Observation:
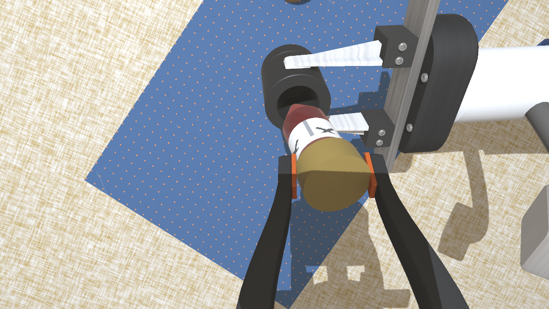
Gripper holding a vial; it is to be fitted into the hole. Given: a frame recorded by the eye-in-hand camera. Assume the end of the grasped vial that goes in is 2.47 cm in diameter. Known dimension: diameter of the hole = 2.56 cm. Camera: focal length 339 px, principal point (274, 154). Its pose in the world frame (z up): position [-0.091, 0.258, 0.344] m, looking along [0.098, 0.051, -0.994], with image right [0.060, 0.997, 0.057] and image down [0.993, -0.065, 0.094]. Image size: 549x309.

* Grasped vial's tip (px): (294, 108)
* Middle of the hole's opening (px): (298, 105)
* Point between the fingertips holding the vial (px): (329, 159)
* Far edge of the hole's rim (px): (302, 122)
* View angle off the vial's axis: 30 degrees
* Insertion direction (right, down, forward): [-0.08, -0.62, 0.78]
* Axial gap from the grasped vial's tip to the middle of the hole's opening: 1 mm
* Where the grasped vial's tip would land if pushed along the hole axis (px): (294, 108)
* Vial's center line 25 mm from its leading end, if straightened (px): (300, 132)
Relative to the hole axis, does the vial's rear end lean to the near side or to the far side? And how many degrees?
Near side, 3 degrees
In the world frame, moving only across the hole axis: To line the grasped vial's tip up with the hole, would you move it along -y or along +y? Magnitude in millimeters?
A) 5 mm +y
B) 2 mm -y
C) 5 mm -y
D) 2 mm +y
D
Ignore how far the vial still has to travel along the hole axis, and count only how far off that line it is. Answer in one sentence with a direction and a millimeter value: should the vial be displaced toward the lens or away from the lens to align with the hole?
It should be displaced 1 mm toward the lens.
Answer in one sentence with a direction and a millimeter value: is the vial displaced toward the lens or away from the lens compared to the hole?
It is displaced 1 mm away from the lens.
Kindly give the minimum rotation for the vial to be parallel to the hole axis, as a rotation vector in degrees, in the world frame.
[6, 5, -4]
